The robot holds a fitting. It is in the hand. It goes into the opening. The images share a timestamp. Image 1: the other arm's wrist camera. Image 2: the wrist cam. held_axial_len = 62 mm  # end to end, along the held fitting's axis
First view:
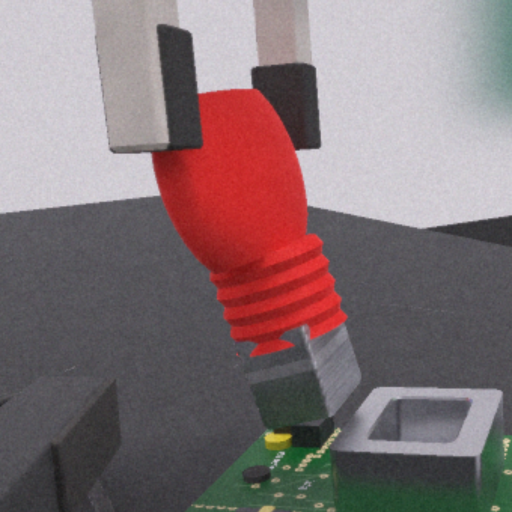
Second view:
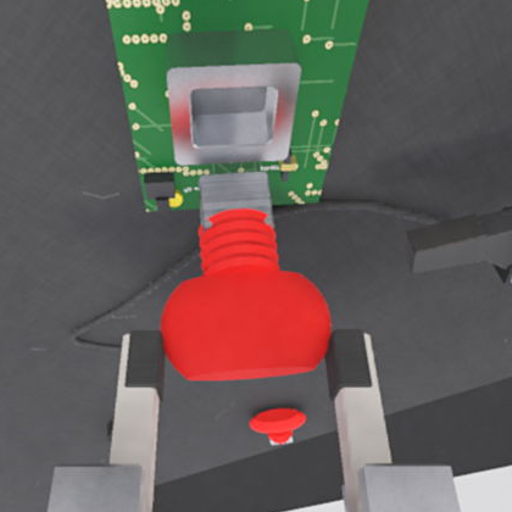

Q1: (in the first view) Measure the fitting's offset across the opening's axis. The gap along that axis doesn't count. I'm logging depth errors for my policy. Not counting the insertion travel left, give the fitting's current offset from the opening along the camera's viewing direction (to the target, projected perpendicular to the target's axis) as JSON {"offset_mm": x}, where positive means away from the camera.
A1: {"offset_mm": 6.2}
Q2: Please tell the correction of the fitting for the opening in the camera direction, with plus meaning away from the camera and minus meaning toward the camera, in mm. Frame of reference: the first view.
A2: -6.2 mm
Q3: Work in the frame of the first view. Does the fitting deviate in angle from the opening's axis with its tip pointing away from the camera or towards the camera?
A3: towards
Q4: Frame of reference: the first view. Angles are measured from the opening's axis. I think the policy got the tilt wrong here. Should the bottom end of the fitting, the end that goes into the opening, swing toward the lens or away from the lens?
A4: away
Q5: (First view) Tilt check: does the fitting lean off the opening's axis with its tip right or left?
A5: right
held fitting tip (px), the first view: (316, 404)
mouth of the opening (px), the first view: (421, 417)
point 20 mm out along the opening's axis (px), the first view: (415, 319)
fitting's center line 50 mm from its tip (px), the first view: (232, 163)
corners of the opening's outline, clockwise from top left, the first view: (394, 396), (472, 398), (452, 442), (365, 438)
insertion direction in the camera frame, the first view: [0.07, 0.95, 0.30]
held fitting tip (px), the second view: (232, 188)
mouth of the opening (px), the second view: (232, 119)
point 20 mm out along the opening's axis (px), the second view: (239, 167)
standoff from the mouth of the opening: 2.2 mm
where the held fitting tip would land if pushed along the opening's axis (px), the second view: (231, 183)
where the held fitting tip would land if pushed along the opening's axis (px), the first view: (317, 414)
